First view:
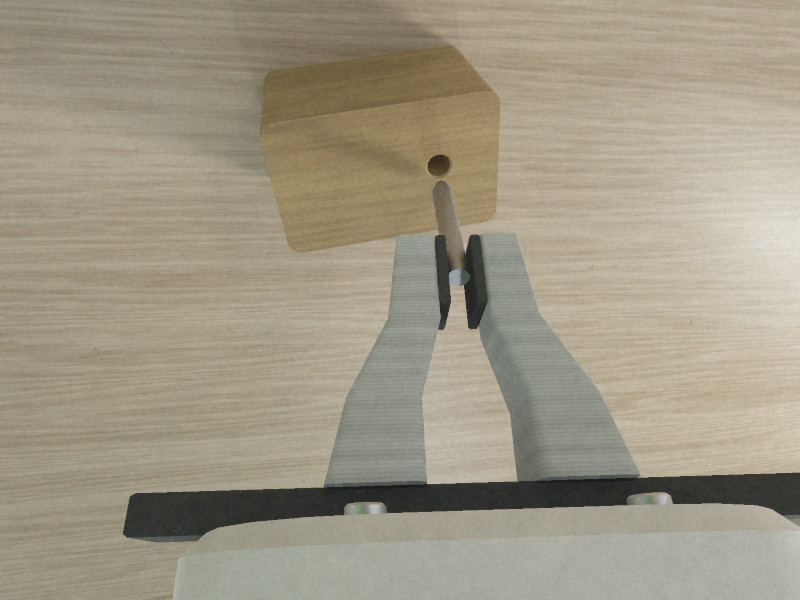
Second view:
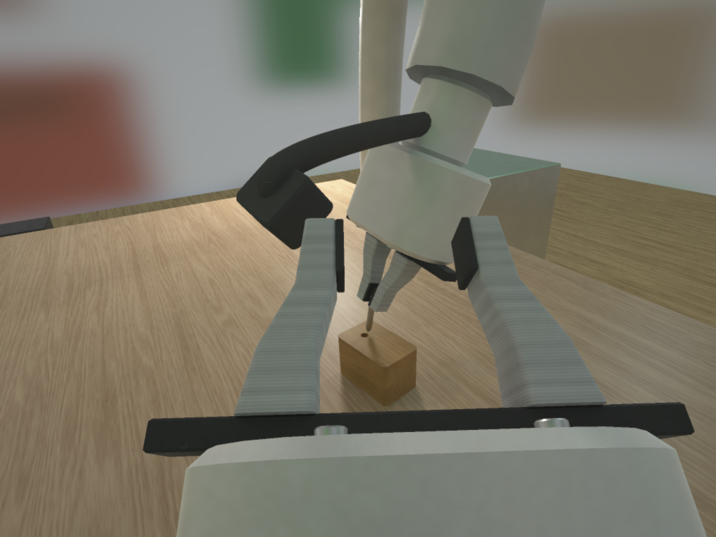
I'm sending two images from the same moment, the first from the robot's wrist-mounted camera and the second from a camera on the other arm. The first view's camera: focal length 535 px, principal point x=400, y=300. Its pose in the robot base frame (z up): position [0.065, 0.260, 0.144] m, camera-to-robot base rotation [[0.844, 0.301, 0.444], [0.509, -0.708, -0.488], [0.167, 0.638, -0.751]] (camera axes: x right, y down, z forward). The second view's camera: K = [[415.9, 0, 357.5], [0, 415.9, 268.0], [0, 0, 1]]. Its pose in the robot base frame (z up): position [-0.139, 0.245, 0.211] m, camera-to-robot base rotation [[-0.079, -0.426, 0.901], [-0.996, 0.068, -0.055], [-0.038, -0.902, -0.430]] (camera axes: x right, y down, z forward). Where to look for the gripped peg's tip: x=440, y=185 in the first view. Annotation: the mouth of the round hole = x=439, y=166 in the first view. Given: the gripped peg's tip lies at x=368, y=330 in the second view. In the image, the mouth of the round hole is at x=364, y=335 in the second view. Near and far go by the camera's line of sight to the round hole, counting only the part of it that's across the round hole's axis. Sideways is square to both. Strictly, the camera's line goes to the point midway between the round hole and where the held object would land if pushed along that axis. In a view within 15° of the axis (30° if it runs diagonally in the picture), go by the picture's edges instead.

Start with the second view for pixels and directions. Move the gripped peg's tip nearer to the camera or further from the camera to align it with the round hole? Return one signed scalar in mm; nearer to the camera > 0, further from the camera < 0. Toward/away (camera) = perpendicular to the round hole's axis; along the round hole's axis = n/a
2.1
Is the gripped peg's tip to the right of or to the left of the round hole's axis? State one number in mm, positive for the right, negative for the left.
3.0
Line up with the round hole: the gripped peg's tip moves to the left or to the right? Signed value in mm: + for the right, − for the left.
-3.0
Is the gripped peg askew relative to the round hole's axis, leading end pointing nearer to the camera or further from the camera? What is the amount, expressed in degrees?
2 deg further
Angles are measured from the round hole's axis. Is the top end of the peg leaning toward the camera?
Yes
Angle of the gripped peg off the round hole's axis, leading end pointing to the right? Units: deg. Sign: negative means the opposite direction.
-8
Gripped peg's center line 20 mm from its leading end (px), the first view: x=451, y=240
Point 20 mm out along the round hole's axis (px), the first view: x=461, y=211
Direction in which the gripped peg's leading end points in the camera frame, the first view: [-0.05, -0.71, 0.70]
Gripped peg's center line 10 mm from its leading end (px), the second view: x=370, y=319
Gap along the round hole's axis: 2.3 mm
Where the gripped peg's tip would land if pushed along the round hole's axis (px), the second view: x=368, y=333
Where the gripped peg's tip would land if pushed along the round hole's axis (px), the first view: x=438, y=180
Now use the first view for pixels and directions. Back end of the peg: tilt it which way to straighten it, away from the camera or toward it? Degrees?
Toward the camera, 2°
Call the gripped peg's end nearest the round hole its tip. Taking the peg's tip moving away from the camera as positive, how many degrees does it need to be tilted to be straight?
2°
